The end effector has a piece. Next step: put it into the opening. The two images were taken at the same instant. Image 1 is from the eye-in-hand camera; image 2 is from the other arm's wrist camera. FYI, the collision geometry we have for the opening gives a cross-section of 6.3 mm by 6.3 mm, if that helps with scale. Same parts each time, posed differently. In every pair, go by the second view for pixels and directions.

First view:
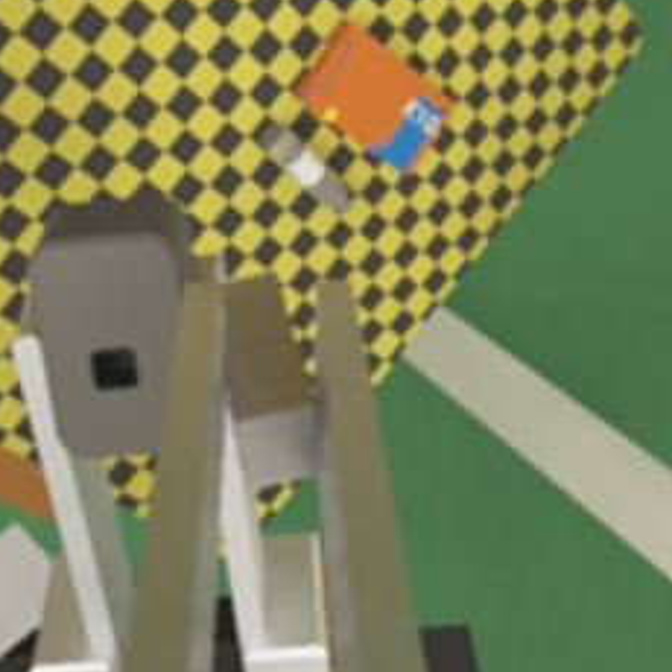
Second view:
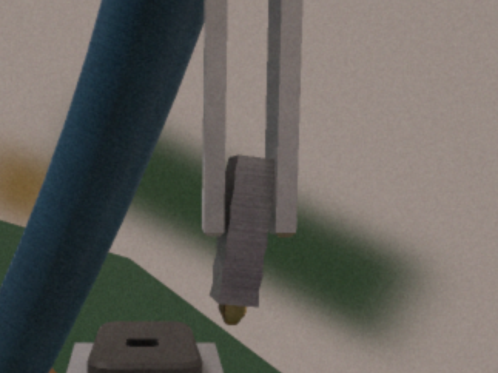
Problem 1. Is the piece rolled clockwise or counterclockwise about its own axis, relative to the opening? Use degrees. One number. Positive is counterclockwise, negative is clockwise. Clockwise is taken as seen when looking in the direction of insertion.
5.5
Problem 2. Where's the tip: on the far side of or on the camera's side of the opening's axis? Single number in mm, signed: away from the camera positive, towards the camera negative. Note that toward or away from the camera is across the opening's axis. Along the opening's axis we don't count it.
13.3
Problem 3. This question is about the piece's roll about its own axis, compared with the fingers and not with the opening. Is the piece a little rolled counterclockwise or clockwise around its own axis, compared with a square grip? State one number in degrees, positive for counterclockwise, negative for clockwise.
10.2
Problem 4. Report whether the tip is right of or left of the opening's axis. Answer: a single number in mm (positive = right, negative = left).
19.8
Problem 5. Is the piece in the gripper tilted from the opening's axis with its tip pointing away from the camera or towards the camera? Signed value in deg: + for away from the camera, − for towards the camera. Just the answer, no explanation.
0.1
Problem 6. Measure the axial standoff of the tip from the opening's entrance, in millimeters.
1.3 mm

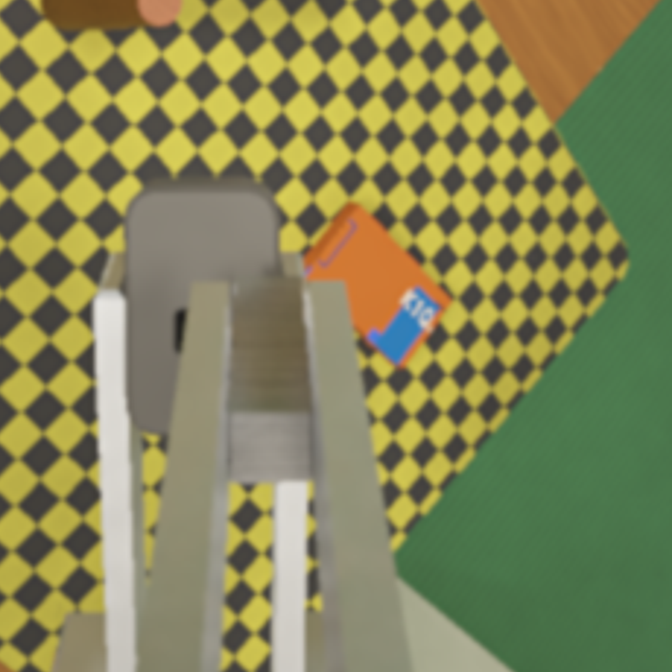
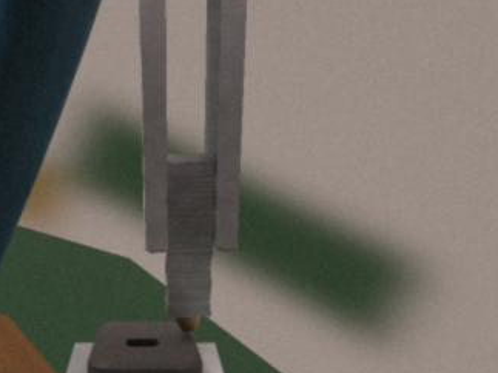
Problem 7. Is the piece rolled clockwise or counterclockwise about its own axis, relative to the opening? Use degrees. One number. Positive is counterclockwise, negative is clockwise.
0.9
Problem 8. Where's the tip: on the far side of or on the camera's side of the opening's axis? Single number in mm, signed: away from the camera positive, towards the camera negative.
6.7
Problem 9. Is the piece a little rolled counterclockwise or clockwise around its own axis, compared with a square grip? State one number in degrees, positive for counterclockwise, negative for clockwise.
0.0
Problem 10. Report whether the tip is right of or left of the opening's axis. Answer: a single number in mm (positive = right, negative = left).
9.9
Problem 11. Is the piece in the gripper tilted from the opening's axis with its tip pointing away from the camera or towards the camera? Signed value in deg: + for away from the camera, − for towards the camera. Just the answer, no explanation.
14.8
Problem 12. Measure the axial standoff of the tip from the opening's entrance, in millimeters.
1.4 mm

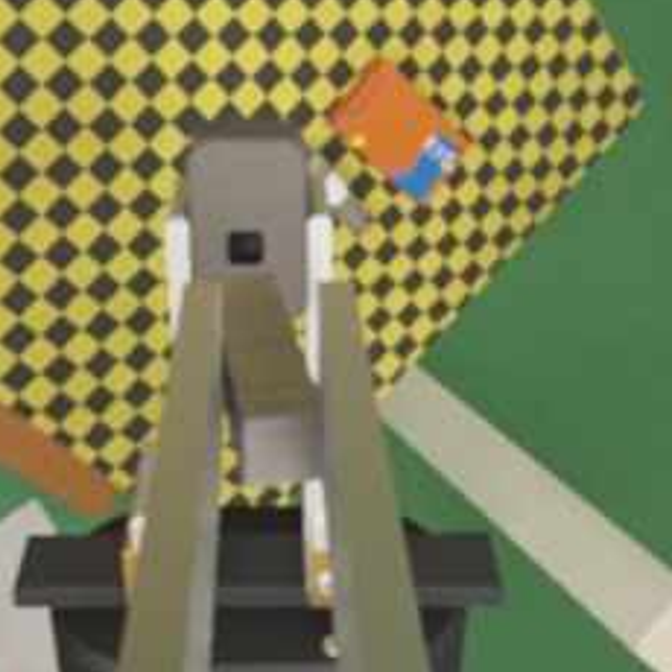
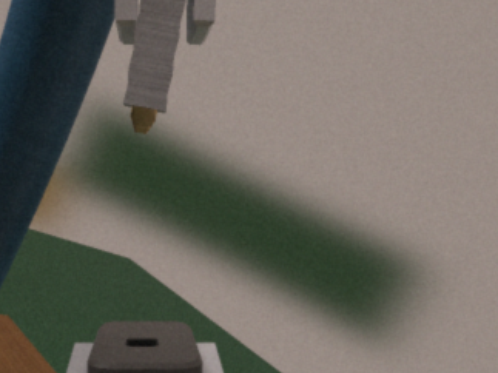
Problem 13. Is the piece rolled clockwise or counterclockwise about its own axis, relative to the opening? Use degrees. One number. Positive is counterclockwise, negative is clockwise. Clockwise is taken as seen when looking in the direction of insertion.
0.0
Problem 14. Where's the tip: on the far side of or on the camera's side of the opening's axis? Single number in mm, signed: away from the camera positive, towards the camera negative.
10.2
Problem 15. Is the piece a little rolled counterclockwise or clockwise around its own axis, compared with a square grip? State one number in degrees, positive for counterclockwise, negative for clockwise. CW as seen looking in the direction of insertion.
-0.5
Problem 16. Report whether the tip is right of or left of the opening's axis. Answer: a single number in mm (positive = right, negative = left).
-0.3
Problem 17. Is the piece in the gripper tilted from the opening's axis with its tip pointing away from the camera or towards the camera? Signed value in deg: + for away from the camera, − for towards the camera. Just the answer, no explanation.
5.7
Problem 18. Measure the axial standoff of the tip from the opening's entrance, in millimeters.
45.5 mm

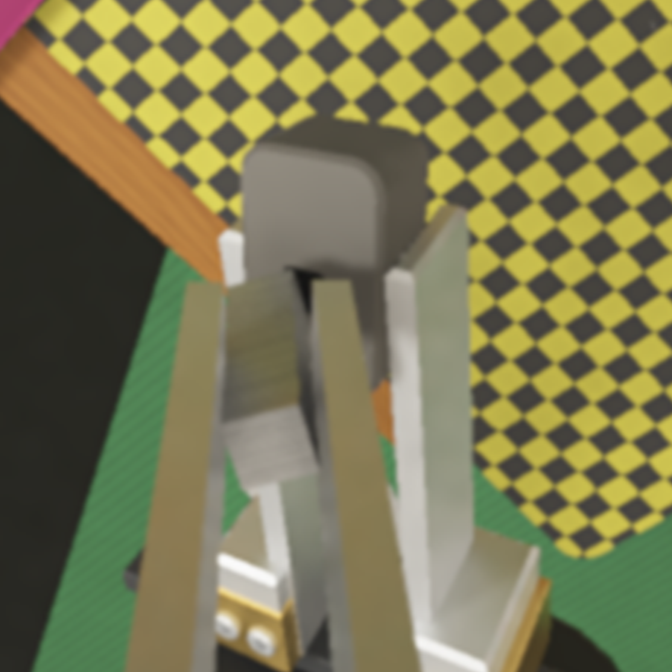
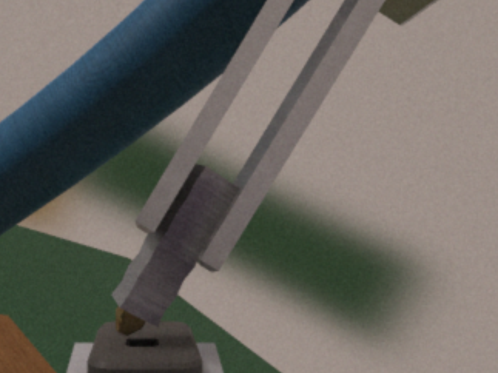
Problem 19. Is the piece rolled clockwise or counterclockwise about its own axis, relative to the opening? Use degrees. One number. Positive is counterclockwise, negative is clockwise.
15.8
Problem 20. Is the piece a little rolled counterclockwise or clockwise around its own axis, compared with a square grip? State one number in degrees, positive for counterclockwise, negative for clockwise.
15.8
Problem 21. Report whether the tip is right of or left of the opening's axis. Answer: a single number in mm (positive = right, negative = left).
-4.6
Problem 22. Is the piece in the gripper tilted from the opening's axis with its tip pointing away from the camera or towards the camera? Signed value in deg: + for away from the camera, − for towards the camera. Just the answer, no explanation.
-0.6
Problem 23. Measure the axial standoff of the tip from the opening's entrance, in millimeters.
2.3 mm

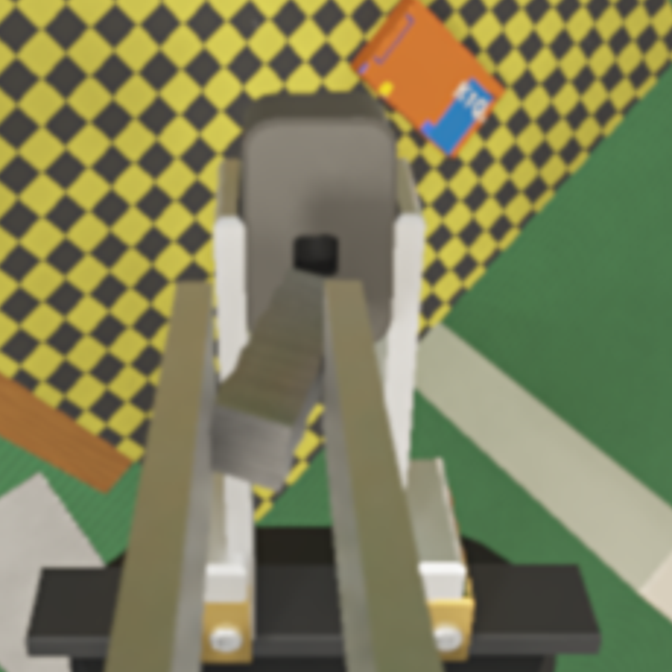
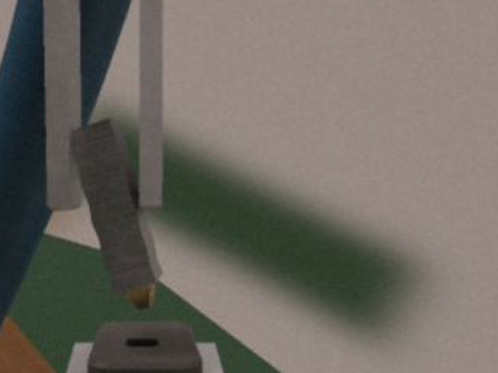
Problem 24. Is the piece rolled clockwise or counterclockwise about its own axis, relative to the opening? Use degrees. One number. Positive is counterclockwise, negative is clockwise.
-10.5
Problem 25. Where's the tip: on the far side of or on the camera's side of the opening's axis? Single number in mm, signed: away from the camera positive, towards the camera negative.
-1.6
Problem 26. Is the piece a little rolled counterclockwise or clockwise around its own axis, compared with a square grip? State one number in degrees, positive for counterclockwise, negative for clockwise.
-10.3
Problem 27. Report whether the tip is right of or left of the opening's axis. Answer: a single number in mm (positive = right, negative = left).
0.7
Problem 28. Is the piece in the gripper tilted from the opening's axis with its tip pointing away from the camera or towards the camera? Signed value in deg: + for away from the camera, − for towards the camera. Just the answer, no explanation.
1.5
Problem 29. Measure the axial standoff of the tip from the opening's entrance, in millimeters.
7.9 mm

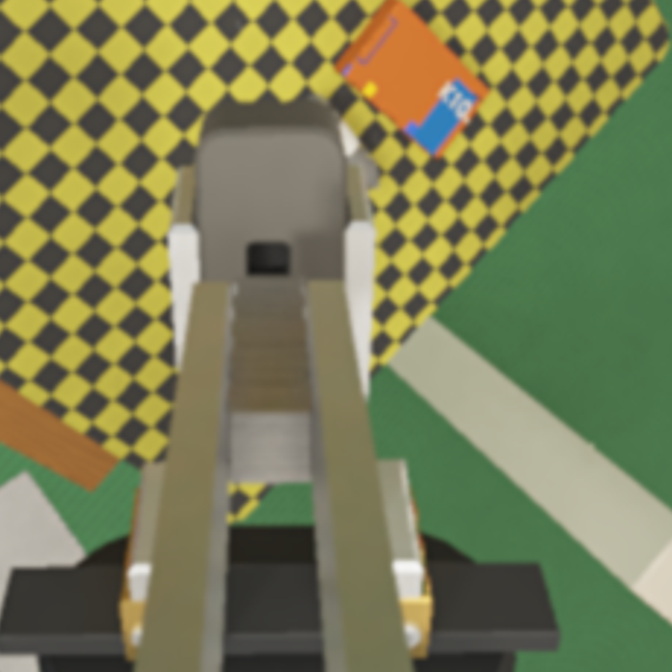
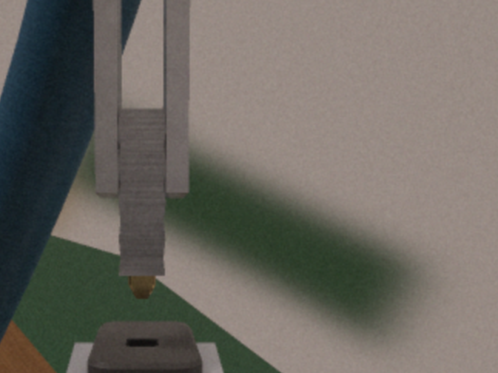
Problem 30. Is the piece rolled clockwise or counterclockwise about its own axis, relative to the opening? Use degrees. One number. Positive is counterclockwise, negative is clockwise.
0.0
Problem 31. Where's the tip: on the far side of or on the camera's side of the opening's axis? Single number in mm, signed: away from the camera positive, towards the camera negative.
0.0
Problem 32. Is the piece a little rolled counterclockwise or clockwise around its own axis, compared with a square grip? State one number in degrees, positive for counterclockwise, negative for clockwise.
0.0
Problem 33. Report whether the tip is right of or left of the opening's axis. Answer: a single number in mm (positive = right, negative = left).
0.0
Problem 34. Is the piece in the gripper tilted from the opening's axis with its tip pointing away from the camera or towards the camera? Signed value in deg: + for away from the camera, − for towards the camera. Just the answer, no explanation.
0.0
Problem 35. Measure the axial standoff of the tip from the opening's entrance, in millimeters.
9.7 mm
